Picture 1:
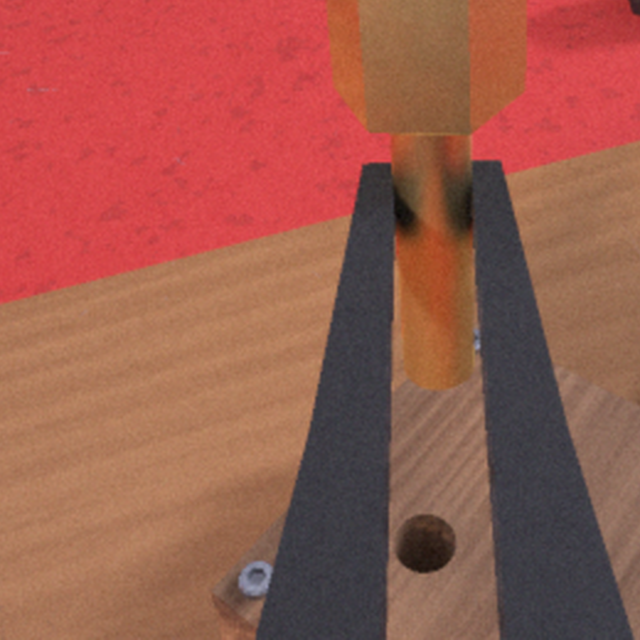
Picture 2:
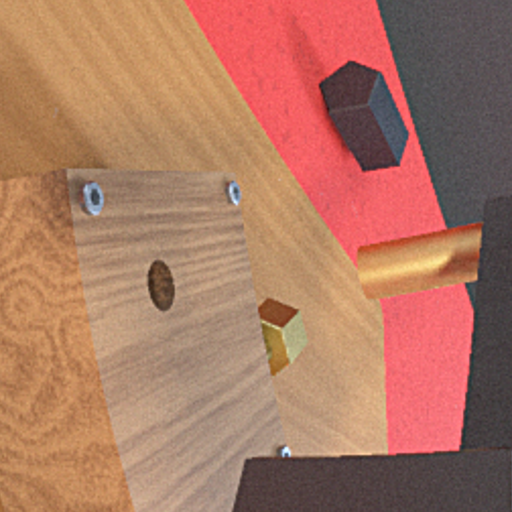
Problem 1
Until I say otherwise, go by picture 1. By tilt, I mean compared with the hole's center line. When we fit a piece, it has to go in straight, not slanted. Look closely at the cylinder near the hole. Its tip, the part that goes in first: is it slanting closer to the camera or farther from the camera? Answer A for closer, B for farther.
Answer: A

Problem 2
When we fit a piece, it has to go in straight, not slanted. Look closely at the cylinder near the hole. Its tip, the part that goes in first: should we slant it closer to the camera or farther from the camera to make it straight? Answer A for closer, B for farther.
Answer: B

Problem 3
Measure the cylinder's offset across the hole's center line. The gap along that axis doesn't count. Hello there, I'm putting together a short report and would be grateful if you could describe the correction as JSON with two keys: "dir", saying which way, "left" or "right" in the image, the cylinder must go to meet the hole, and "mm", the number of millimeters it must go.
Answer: {"dir": "left", "mm": 3.4}

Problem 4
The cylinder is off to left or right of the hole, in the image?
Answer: Right
